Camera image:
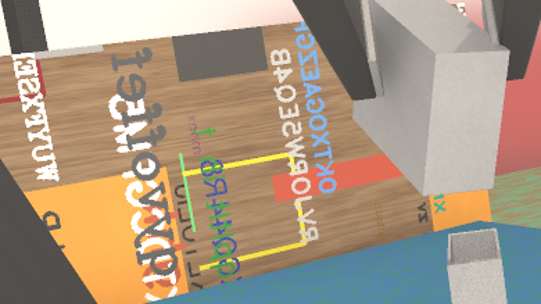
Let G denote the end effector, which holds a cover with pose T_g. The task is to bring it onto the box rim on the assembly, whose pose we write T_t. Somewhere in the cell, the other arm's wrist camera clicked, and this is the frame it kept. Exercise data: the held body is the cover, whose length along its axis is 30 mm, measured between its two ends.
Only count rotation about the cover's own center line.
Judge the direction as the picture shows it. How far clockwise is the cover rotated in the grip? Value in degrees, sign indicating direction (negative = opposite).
-21
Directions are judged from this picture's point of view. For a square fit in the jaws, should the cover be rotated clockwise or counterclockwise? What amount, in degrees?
21° clockwise
